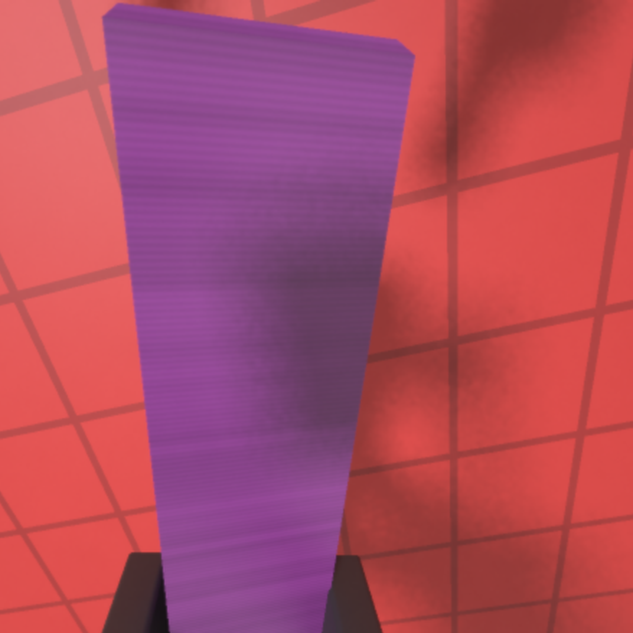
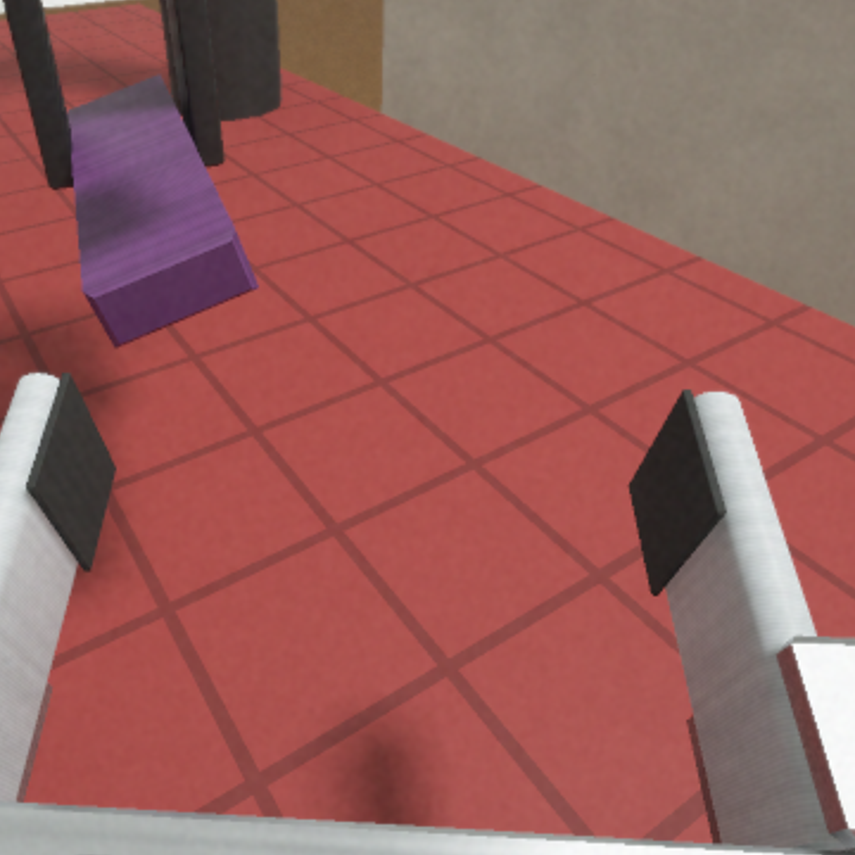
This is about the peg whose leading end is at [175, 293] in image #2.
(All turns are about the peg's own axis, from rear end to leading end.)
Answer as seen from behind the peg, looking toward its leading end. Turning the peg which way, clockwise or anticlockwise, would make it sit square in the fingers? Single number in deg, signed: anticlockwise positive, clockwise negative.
14
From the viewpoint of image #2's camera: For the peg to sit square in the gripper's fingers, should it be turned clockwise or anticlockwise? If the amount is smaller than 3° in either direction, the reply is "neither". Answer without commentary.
Clockwise
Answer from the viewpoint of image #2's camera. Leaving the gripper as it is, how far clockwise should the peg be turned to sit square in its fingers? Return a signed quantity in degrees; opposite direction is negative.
14
